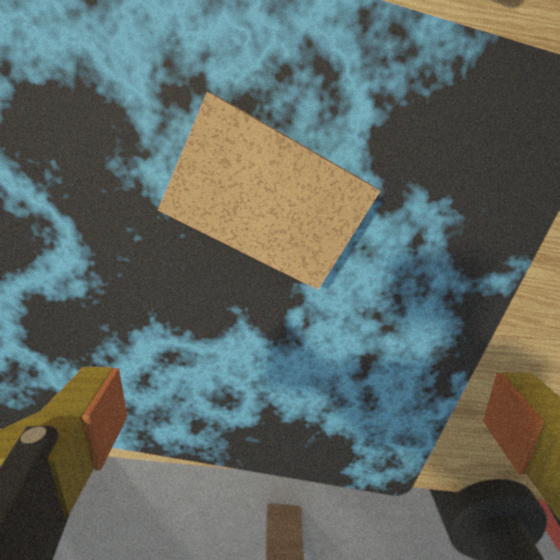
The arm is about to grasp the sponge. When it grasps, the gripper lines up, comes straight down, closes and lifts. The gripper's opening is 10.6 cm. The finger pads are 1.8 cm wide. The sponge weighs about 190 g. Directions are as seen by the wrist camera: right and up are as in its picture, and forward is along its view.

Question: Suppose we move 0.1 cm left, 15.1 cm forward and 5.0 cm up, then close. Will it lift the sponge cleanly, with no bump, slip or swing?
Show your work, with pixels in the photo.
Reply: Open fingertips: [212, 254] and [367, 256]
Their height above the table: 0.8 cm
Way in: clear.
The fingers overlap it by 2.3 cm from their tips.
They meet a corner or a slope.
That's too steep for friction to hold.
Answer: No.

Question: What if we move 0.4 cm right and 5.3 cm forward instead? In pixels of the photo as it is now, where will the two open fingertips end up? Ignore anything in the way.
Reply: [184, 356] and [432, 359]
